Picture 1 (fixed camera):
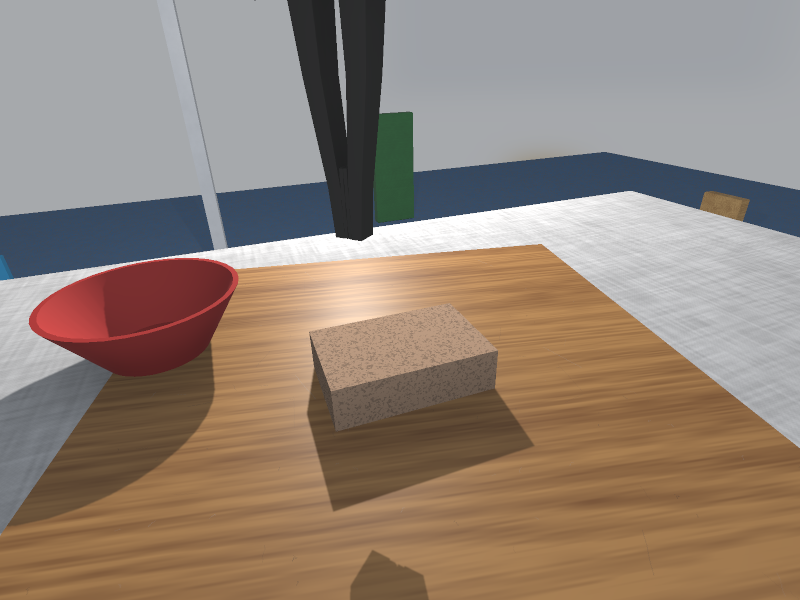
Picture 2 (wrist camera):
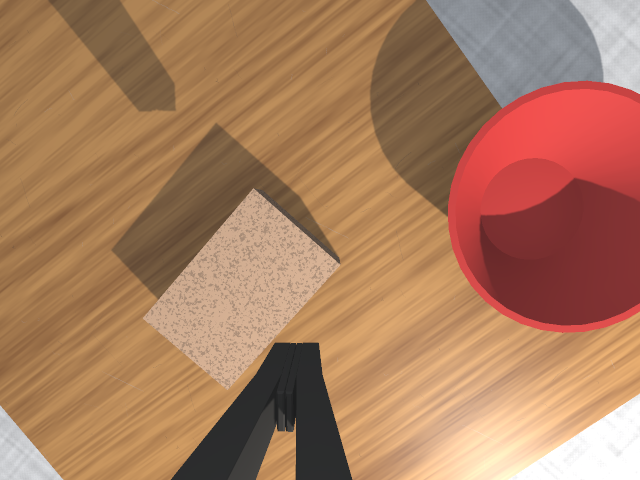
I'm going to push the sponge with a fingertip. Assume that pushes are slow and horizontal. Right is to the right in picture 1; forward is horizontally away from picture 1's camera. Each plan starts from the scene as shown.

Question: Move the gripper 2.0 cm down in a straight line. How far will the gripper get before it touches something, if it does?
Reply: All the way

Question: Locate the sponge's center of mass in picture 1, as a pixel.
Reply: (400, 359)

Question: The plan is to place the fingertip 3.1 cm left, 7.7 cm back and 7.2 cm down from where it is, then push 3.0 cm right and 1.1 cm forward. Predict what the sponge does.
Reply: It slides, and turns counterclockwise by about 10° (seen from above).

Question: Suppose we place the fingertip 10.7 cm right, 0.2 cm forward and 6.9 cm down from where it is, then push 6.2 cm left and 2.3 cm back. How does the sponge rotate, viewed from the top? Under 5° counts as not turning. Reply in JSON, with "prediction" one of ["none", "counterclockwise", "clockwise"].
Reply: {"prediction": "none"}

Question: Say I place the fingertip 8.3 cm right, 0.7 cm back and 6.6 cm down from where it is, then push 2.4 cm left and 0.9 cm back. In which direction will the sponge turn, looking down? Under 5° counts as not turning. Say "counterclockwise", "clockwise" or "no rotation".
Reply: no rotation

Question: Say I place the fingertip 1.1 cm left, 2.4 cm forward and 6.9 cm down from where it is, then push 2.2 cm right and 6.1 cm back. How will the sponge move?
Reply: It slides, and turns counterclockwise by about 35° (seen from above).

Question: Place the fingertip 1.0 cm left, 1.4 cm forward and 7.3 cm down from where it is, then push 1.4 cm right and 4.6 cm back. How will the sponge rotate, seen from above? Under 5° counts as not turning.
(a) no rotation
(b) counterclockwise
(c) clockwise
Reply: b

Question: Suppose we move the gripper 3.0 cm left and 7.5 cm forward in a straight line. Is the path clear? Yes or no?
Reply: Yes

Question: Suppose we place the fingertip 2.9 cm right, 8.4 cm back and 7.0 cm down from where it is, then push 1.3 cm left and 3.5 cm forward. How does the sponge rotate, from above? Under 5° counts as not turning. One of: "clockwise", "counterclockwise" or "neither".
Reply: clockwise
